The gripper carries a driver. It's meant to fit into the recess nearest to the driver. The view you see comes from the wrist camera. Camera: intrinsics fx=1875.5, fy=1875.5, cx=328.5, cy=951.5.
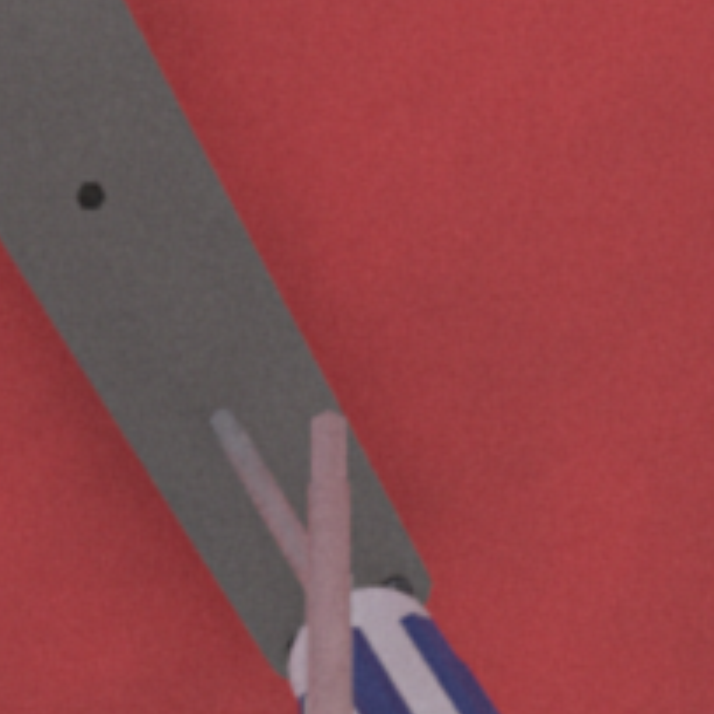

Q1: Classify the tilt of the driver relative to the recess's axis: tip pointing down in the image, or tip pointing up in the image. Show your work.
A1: Tip at [328, 426]
30 mm back along its center line: [328, 632]
If it were straight, that would be at [434, 578]
The difference has a component of 48.9 px down in the image
At about 11.17 px/mm, that's 48.9 / 11.17 = 4.4 mm
Its back end leans asin(4.4 / 30) = 8° that way, so its tip points up in the image
=> up

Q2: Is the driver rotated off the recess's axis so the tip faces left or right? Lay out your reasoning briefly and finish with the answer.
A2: Tip at [328, 426]
30 mm back along its center line: [328, 632]
If it were straight, that would be at [434, 578]
The difference has a component of 100.1 px left
At about 12.09 px/mm, that's 100.1 / 12.09 = 8.3 mm
Its back end leans asin(8.3 / 30) = 16° that way, so its tip points right
=> right

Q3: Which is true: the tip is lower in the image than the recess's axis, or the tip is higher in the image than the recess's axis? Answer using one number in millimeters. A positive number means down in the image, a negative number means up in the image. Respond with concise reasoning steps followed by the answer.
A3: Tip at [328, 426], recess at [90, 196]
Gap along the axis ≈ 80.8 mm
Pushed straight in, it lands at [145, 164]
Its miss has a component of 27.1 px up in the image
Scale that way ≈ 8.41 px/mm
Offset = 27.1 / 8.41 = 3.2 mm
=> -3.2

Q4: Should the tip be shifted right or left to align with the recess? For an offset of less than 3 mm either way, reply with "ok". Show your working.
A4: Tip at [328, 426], recess at [90, 196]
Gap along the axis ≈ 80.8 mm
Pushed straight in, it lands at [145, 164]
Its miss has a component of 57.0 px right
Scale that way ≈ 8.02 px/mm
Offset = 57.0 / 8.02 = 7.1 mm
=> left
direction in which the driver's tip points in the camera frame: [0.00, -0.74, 0.67]
